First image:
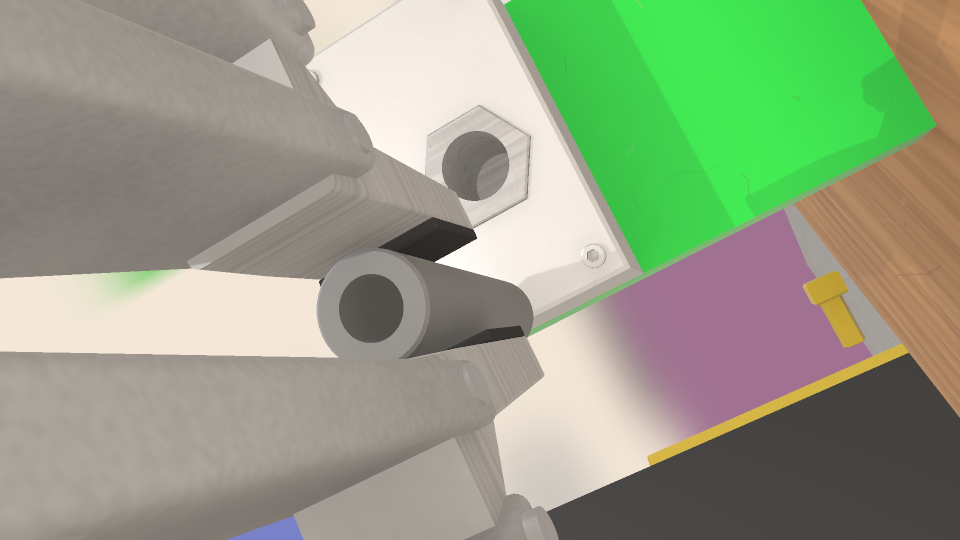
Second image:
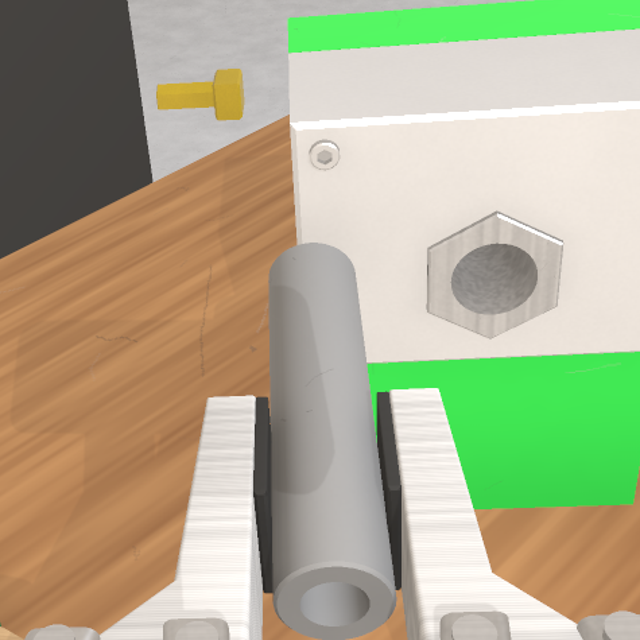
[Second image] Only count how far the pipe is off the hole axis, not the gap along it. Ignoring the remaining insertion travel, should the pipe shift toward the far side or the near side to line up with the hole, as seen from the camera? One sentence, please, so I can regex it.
It should shift toward the far side.
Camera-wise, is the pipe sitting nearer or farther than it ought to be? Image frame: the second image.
nearer
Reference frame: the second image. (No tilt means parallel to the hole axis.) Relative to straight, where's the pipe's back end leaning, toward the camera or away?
It's leaning away from the camera.
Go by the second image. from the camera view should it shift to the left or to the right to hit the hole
to the right
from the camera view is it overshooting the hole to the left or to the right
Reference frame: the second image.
to the left
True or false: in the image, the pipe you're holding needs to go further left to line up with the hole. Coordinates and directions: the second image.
False
